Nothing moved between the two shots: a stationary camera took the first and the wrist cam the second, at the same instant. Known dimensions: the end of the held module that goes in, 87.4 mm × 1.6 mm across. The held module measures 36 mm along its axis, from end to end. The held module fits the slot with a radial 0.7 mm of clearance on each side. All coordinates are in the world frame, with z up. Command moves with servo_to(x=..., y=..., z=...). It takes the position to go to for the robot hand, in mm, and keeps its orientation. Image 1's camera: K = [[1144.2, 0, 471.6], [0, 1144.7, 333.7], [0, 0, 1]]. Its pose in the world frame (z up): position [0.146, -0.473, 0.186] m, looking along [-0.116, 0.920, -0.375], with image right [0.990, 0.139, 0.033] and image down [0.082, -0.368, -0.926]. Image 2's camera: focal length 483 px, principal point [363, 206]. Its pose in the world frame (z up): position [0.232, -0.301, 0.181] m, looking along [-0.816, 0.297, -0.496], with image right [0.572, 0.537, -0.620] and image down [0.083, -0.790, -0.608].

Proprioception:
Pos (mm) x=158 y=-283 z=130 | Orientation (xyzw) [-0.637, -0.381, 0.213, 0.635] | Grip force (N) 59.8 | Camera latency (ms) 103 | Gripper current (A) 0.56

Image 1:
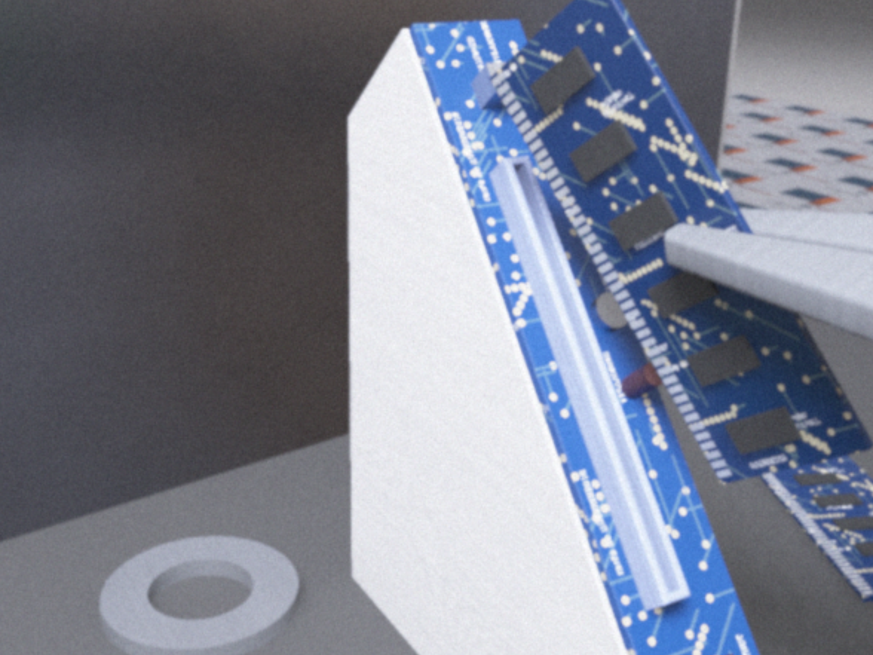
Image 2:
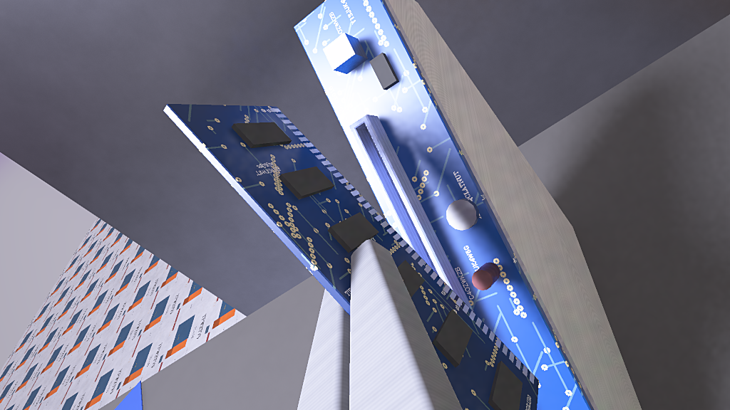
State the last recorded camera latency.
103 ms

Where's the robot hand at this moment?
x=158 y=-283 z=130
